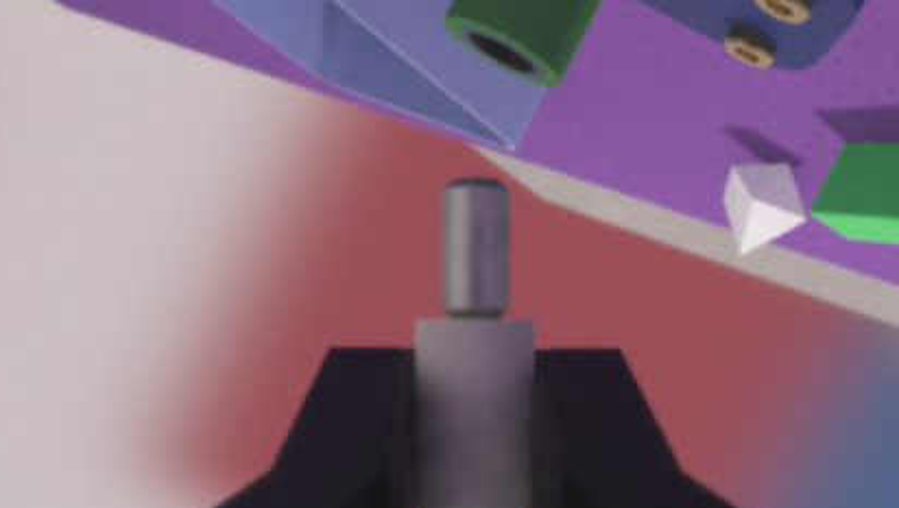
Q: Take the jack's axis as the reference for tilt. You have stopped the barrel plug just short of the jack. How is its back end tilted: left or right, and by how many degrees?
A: Right, 27°
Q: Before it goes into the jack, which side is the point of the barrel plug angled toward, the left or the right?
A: It's angled toward the left.
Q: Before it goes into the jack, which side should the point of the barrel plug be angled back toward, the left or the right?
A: It should be angled back toward the right.
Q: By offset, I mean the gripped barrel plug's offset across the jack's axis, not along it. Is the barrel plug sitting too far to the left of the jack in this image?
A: No
